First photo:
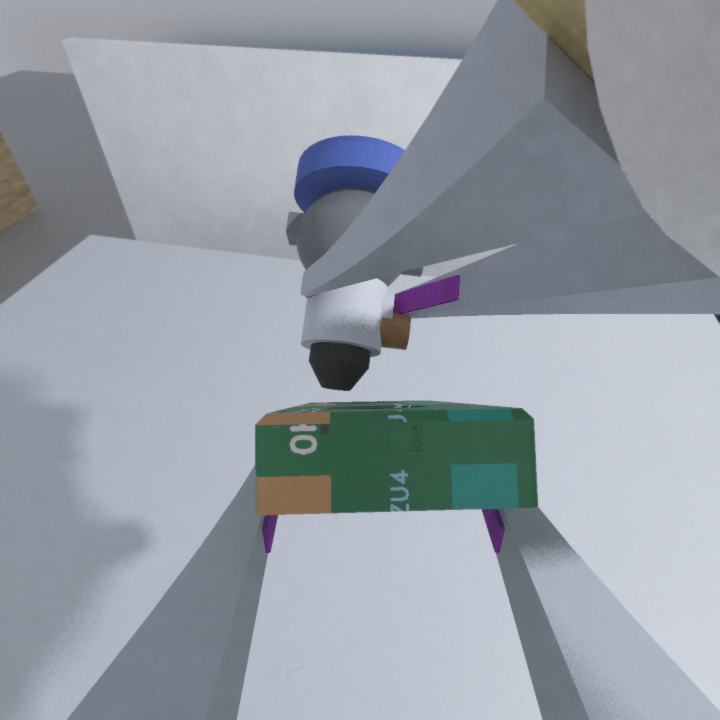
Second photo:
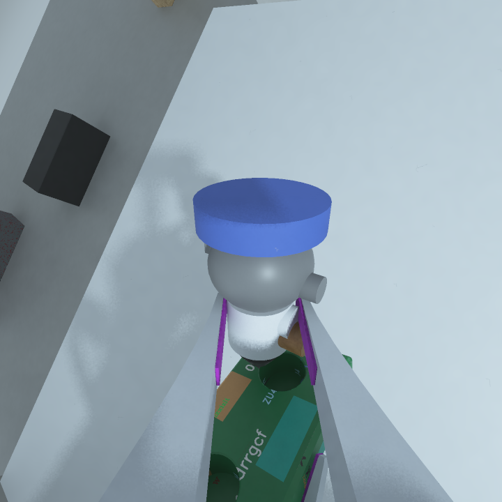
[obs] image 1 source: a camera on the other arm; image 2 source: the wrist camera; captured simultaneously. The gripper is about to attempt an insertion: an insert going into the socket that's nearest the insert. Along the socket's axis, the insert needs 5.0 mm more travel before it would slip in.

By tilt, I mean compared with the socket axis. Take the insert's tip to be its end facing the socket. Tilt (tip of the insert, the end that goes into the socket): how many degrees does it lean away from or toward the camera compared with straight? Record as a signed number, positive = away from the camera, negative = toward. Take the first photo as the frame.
-5°
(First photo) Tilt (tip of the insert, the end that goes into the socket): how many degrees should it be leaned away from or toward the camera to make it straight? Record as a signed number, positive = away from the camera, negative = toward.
5°
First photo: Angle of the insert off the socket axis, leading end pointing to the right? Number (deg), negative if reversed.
-8
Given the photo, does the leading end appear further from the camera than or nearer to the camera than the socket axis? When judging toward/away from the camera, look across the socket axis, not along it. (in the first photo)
Nearer
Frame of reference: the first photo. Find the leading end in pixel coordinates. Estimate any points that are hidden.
(335, 388)
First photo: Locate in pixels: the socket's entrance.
(366, 402)
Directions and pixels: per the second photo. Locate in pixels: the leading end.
(258, 358)
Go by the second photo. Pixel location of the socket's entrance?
(281, 370)
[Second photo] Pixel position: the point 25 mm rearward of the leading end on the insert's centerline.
(259, 316)
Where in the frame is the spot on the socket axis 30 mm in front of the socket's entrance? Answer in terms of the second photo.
(273, 320)
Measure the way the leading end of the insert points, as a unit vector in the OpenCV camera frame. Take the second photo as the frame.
[0.00, 0.88, 0.48]
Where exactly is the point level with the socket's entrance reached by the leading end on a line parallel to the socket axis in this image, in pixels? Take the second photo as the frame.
(260, 365)
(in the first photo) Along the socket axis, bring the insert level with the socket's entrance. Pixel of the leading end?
(336, 403)
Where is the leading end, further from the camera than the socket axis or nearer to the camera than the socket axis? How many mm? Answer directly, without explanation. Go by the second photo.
5 mm further
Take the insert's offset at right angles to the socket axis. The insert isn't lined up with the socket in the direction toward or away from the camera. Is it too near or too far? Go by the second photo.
Too far
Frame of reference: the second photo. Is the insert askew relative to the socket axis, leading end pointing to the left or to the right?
Left
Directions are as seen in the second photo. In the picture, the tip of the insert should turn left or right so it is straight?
right
